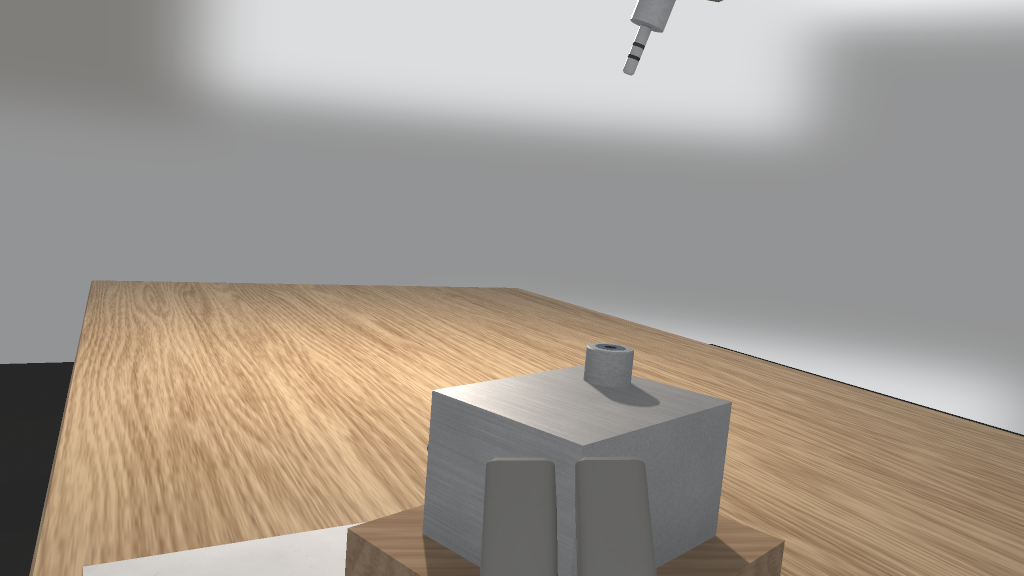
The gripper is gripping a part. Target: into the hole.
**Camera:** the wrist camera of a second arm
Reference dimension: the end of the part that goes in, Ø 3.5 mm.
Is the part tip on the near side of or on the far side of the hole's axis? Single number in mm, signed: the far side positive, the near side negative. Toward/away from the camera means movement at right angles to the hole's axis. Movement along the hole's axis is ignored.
2
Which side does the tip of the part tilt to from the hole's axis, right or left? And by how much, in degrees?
Left, 16.8°
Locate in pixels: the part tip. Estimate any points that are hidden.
(627, 73)
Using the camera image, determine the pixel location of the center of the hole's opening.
(610, 347)
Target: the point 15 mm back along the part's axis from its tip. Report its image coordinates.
(648, 22)
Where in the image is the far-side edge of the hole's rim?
(610, 346)
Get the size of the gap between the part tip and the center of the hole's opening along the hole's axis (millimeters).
80 mm
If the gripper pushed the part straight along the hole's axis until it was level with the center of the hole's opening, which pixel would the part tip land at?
(601, 345)
